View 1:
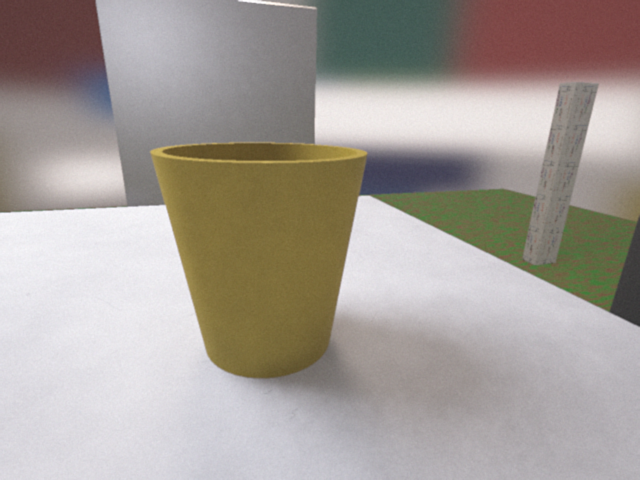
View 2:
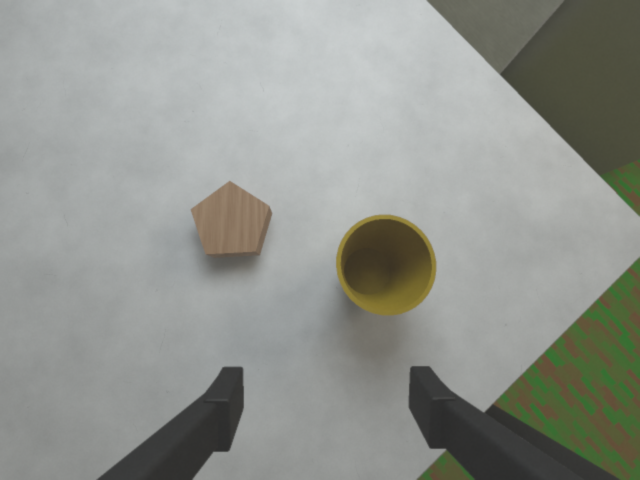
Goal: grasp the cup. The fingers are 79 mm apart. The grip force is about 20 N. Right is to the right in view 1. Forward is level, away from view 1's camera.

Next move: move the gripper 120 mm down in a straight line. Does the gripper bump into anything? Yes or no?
No
